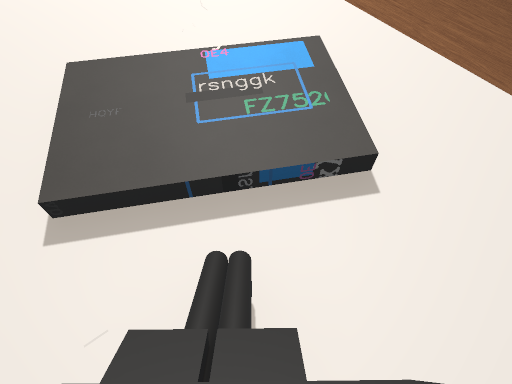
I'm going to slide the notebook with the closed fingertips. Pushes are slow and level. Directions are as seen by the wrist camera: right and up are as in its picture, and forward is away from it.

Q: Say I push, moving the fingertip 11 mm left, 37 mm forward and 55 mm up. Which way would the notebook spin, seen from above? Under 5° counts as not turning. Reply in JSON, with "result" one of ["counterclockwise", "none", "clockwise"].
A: {"result": "none"}
